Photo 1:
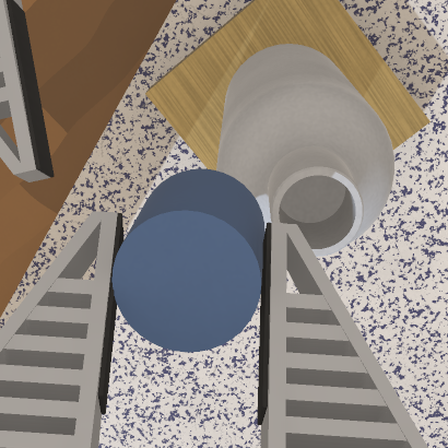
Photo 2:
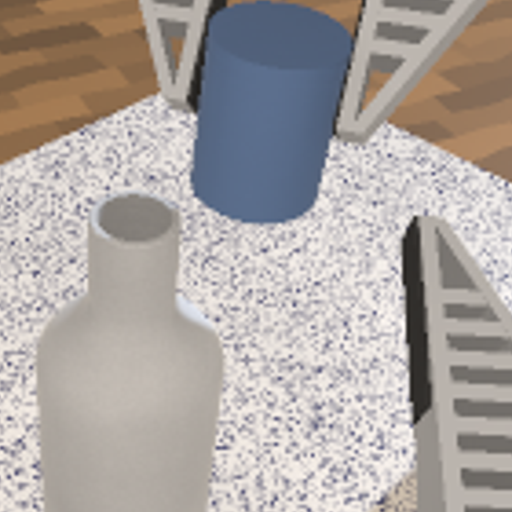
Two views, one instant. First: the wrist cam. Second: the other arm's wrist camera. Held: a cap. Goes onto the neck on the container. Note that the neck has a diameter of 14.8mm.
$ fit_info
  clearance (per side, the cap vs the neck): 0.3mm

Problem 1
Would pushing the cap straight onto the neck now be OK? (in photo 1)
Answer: Not yet. Tilt the cap's rear end 2° right, pivoting on its leading end. Move the cap 17.8 mm right. Then push it straight on.
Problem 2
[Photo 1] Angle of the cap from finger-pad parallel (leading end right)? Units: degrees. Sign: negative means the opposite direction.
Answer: 4
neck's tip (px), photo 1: [317, 212]
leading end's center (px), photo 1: [202, 229]
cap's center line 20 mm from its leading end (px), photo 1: [189, 271]
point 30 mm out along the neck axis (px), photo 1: [334, 272]
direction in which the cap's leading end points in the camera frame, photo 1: [0.11, -0.31, 0.94]
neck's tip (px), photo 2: [134, 217]
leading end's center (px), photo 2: [253, 185]
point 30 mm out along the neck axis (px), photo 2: [140, 42]
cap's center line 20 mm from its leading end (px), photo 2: [275, 64]
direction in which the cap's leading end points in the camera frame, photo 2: [-0.07, 0.76, 0.65]
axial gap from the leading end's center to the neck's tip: 10.1 mm
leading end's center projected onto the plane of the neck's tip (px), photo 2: [246, 239]
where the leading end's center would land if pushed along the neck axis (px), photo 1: [204, 212]
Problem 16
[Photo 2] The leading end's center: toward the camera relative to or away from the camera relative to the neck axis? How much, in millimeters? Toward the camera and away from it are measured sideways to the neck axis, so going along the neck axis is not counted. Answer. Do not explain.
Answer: toward, 3.4 mm
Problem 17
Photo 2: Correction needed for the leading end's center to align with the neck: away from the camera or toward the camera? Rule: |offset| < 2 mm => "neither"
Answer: away
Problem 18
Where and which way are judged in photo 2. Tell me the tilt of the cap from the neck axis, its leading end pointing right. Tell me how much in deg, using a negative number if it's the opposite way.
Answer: -2
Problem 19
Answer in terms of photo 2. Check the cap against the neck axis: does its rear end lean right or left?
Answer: right
